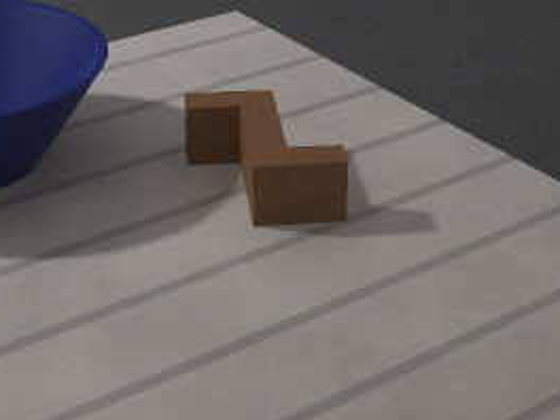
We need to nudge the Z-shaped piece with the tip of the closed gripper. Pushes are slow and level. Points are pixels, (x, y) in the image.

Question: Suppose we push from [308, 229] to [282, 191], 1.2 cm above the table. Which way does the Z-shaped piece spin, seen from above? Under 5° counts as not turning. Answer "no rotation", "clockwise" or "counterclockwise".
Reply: no rotation
